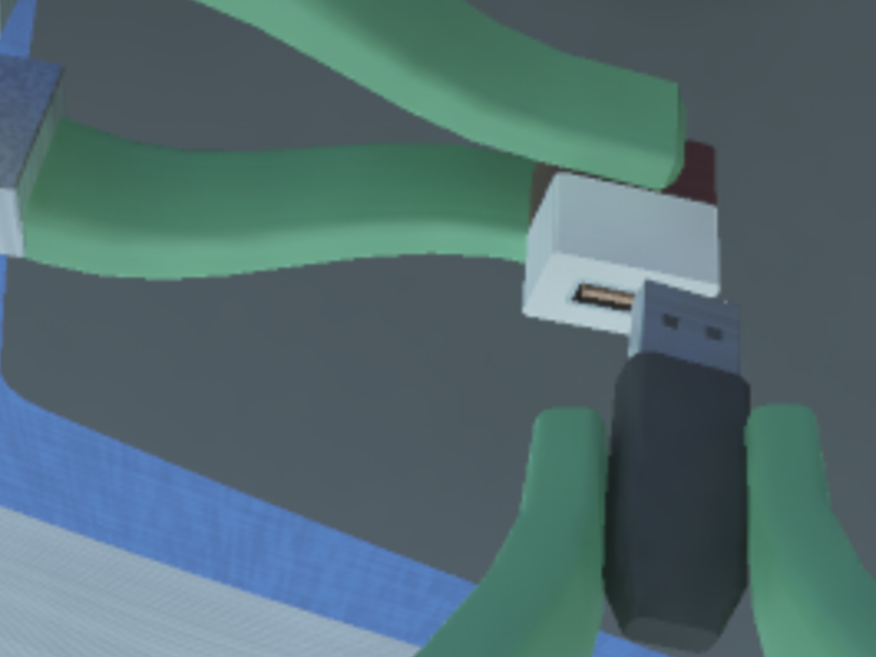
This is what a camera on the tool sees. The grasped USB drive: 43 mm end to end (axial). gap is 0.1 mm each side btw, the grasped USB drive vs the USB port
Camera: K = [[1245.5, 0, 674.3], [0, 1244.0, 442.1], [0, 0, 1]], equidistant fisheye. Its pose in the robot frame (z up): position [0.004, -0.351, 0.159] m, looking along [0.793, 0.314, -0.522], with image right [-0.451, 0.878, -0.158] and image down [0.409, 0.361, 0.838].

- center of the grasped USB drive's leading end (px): (686, 302)
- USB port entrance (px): (619, 300)
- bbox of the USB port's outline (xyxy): [570, 281, 669, 318]
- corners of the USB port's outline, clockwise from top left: (580, 281), (669, 299), (657, 318), (570, 301)
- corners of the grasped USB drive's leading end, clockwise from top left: (645, 276), (741, 304), (726, 327), (632, 300)
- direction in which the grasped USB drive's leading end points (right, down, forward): [0.04, -0.81, 0.59]
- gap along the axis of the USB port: 10.3 mm
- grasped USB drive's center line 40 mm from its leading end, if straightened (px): (691, 629)
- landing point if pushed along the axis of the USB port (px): (685, 232)
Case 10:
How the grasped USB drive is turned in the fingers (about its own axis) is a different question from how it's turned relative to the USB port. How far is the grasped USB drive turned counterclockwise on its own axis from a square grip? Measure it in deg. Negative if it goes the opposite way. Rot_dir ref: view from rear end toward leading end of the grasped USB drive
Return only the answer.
-22
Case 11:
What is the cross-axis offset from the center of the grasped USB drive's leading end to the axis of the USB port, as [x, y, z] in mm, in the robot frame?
[17.1, -0.9, 0.2]
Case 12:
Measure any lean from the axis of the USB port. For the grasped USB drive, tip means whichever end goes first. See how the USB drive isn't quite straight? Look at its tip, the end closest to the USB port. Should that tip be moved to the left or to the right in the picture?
Left
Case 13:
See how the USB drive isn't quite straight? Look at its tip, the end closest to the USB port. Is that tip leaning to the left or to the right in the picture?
Right
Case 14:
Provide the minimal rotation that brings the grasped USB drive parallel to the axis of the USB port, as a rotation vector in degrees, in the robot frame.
[-7, 6, -1]
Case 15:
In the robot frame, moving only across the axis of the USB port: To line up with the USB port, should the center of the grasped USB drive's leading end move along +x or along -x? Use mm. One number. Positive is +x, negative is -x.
17.1
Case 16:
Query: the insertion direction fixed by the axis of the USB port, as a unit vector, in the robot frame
[0.00, -0.19, -0.98]
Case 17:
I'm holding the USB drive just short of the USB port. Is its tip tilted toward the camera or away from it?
Away from the camera.
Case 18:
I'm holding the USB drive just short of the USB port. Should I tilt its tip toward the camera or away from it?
Toward the camera.
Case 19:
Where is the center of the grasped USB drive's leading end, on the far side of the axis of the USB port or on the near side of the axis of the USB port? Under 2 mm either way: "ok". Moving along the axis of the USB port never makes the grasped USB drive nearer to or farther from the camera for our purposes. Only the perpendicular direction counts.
near side
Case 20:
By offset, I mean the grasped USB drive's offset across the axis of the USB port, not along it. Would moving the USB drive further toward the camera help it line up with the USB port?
No
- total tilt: 9°
